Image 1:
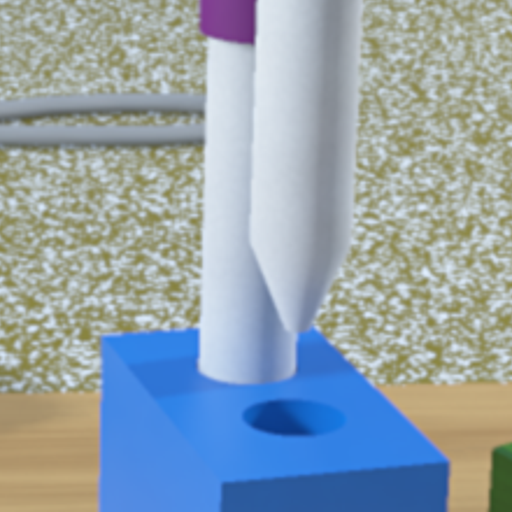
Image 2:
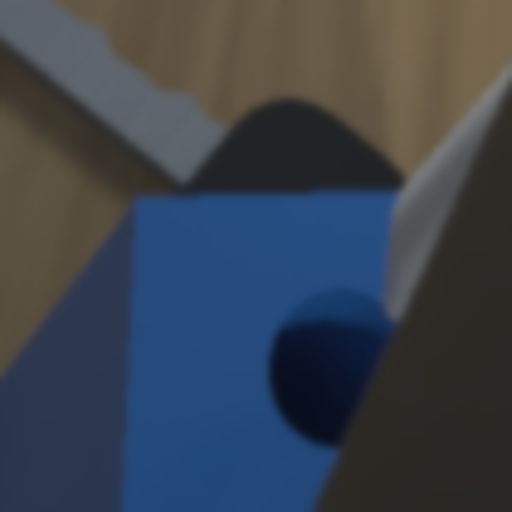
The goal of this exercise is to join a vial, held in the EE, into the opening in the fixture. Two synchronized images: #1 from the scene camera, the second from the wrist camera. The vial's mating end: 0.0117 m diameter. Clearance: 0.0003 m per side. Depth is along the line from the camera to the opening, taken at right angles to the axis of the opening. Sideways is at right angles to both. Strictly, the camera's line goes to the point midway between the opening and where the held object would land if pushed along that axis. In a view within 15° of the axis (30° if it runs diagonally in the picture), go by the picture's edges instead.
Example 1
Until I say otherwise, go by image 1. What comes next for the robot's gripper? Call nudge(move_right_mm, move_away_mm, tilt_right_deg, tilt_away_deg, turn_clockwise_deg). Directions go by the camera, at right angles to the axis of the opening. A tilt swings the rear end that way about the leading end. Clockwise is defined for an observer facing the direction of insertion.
nudge(0.0, 0.0, 0, 0, 0)
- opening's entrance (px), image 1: (294, 417)
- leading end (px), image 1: (297, 328)
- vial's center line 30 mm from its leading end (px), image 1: (307, 75)
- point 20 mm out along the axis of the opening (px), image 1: (300, 254)
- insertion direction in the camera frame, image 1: [-0.02, 0.94, 0.33]
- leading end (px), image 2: (400, 300)
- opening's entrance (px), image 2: (340, 365)
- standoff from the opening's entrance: 11 mm
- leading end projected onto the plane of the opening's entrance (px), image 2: (340, 365)
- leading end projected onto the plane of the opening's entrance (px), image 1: (294, 417)
